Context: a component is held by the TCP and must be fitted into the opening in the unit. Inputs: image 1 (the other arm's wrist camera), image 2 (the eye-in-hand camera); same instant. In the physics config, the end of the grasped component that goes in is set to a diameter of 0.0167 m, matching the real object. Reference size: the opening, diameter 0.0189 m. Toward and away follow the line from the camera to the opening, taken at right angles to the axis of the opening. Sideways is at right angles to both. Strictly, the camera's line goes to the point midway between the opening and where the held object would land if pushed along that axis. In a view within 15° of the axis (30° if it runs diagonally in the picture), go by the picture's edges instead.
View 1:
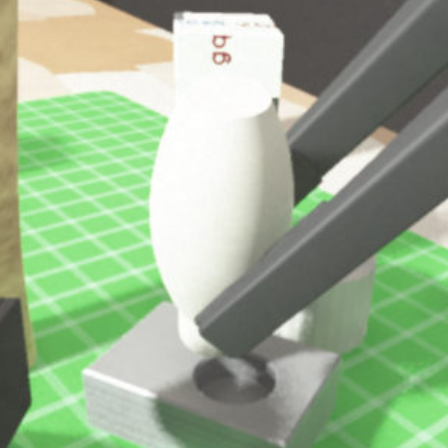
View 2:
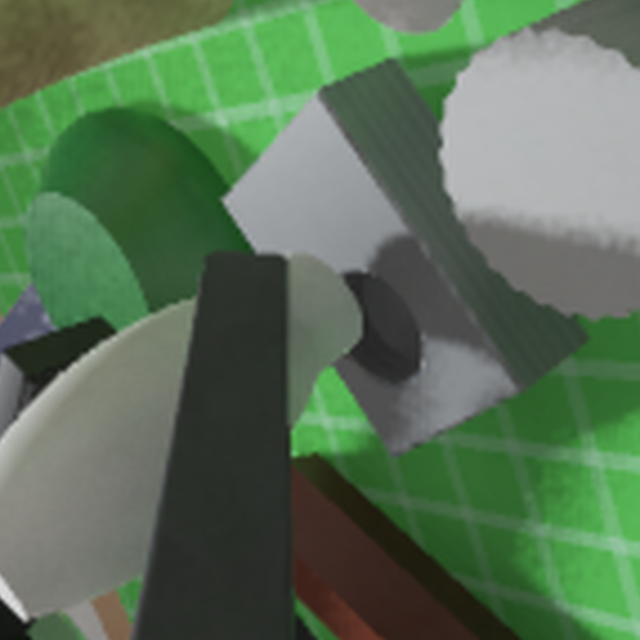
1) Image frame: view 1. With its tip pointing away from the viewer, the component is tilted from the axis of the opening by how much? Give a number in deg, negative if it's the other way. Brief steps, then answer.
If it were straight, the component would be seen about 55° from end-on
It's seen about 43° from end-on
Its rear end leans 55 - 43 = 12° toward the viewer, so its tip points away from the viewer
Answer: +12

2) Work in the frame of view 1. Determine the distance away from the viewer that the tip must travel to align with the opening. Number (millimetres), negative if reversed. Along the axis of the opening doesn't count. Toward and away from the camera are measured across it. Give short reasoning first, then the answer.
View 1: tip at (215, 331), opening at (235, 375)
View 2: tip at (323, 296), opening at (372, 329)
Let g be the gap along the axis, d the offset away from view 1's camera, and s the offset to the right in view 1
s ≈ -5.1 mm
In view 1 it looks 10.0 mm out along the axis: 0.79 g + 0.62 d + 0.01 s = 10.0
In view 2 it looks 3.4 mm out along the axis: 0.79 g - 0.54 d - 0.29 s = 3.4
Solving: g = 7.2 mm, d = 7.0 mm
Answer: -7.0

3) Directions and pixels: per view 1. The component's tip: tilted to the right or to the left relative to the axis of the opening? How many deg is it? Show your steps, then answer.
Tip at (215, 331)
50 mm back along its center line: (225, 146)
If it were straight, that would be at (219, 122)
The difference has a component of 7.6 px to the right
At about 5.24 px/mm, that's 7.6 / 5.24 = 1.5 mm
Its rear end leans asin(1.5 / 50) = 2° that way, so its tip points to the left
Answer: 2° left

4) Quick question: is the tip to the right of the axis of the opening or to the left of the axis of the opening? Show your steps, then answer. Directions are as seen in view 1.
Tip at (215, 331), opening at (235, 375)
Gap along the axis ≈ 7.2 mm
Pushed straight in, it lands at (214, 356)
Its miss has a component of 21.8 px to the left
Scale that way ≈ 4.23 px/mm
Offset = 21.8 / 4.23 = 5.2 mm
Answer: Left
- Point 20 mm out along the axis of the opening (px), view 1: (238, 302)
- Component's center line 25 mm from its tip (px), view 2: (198, 399)
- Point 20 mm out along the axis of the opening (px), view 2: (279, 388)
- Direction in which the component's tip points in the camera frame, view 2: [0.70, -0.56, 0.45]
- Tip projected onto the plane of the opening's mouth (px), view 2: (356, 277)

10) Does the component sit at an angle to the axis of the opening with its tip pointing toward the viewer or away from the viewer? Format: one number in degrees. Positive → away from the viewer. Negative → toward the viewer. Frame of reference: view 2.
-10

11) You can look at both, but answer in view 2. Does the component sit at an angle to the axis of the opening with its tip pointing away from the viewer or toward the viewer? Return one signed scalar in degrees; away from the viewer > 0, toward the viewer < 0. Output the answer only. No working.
-10
